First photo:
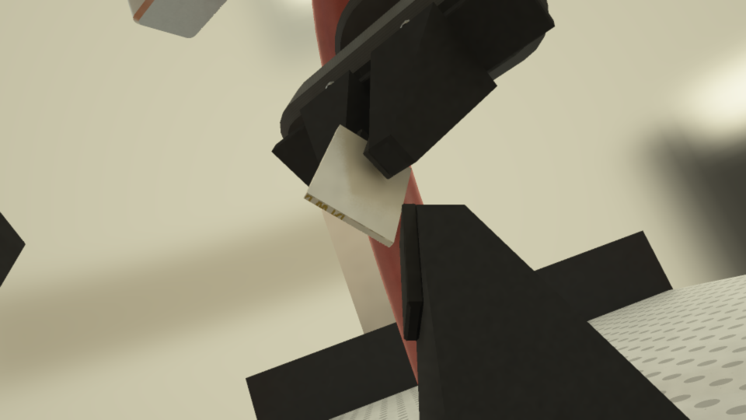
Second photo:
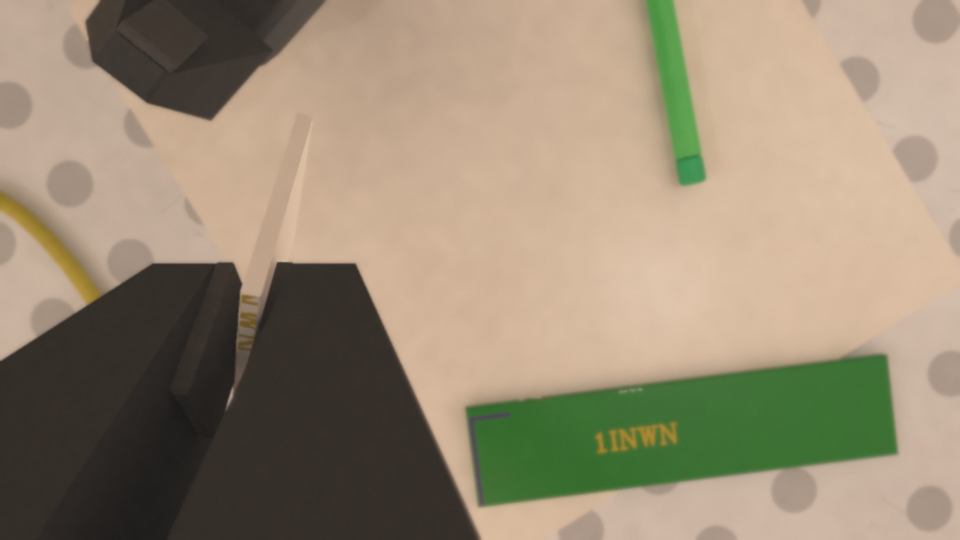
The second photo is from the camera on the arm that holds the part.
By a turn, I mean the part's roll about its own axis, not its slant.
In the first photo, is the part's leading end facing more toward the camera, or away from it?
Toward
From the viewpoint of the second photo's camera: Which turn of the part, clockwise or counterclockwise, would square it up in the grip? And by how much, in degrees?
Counterclockwise, 18 deg
